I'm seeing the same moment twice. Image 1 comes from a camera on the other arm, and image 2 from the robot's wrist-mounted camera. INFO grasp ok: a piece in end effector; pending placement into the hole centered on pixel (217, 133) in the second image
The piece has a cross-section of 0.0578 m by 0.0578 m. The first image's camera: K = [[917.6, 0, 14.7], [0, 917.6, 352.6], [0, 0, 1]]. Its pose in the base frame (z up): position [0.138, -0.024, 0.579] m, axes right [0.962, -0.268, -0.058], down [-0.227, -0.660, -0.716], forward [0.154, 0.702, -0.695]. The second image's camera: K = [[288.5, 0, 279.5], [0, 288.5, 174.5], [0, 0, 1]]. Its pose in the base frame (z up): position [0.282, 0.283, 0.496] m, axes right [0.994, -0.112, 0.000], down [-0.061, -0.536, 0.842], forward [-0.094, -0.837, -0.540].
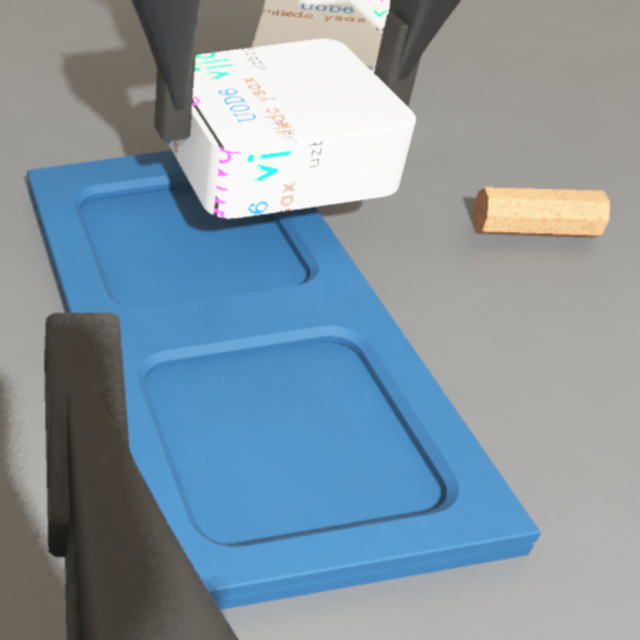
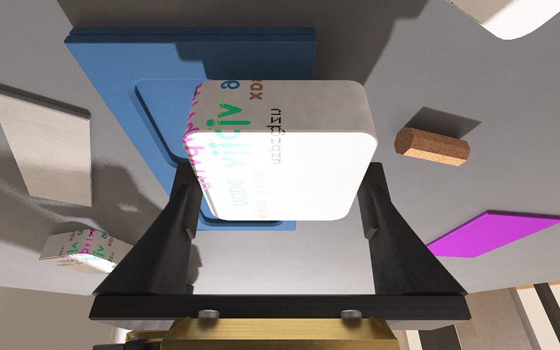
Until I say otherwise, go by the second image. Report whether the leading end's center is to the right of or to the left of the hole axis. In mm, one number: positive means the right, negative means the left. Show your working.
Leading end at [280, 139], hole at [217, 133]
Gap along the axis ≈ 14.0 mm
Pushed straight in, it lands at [279, 113]
Its miss has a component of 60.8 px to the right
Scale that way ≈ 2.25 px/mm
Offset = 60.8 / 2.25 = 27.0 mm
Answer: 27.0
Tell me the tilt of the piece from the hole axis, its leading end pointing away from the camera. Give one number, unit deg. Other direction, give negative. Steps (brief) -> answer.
If it were straight, the piece would be seen about 50° from end-on
It's seen about 49° from end-on
Its rear end leans 50 - 49 = 1° nearer to the camera, so its leading end points further from the camera
Answer: 1
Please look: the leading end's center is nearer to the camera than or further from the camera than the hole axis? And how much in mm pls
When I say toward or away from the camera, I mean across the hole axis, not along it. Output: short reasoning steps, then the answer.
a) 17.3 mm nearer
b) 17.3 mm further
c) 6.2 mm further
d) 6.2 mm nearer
The second image: leading end at [280, 139], hole at [217, 133]
The first image: leading end at [273, 156], hole at [189, 231]
Let g be the gap along the axis, d the offset away from the second image's camera, and s the offset to the right in the second image
s ≈ 27.0 mm
In the second image it looks -2.3 mm out along the axis: 0.77 g + 0.63 d - 0.08 s = -2.3
In the first image it looks 24.4 mm out along the axis: 0.8 g - 0.58 d + 0.12 s = 24.4
Solving: g = 13.9 mm, d = -17.3 mm
Answer: a
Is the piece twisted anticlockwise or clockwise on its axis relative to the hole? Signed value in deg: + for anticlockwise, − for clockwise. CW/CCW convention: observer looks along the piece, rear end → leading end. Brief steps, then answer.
Across its leading end, its midline runs from [208, 139] to [351, 139]
Matched to the hole, that would run from [208, 139] to [351, 139]
So it's rolled about 0°
Answer: 0
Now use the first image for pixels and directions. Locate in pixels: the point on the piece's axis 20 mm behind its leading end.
[282, 96]
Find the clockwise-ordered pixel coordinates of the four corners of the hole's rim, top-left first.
[76, 191], [249, 166], [320, 277], [119, 307]
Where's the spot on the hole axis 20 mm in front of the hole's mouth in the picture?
[194, 175]
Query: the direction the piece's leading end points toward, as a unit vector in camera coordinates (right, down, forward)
[0.06, 0.73, 0.68]
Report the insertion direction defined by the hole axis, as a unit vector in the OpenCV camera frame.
[0.06, 0.72, 0.70]
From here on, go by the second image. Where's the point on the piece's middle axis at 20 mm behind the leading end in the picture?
[280, 180]
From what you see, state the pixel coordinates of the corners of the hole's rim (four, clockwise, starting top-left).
[126, 83], [280, 82], [280, 168], [173, 168]
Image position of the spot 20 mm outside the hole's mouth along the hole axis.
[211, 169]
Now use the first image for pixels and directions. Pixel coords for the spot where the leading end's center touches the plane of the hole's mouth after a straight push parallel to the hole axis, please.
[267, 194]
